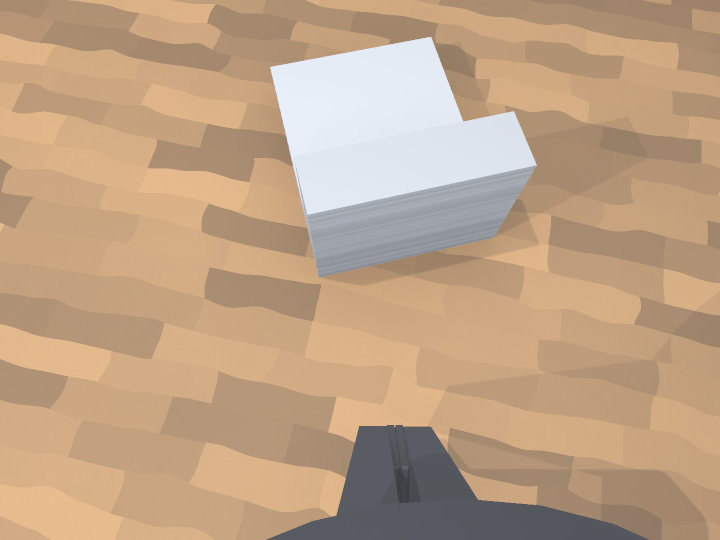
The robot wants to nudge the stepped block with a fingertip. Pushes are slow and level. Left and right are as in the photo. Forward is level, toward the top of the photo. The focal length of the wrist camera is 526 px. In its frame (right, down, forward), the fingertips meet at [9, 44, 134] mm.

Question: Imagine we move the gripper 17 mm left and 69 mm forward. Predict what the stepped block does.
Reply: It slides, and turns clockwise by about 20° (seen from above).
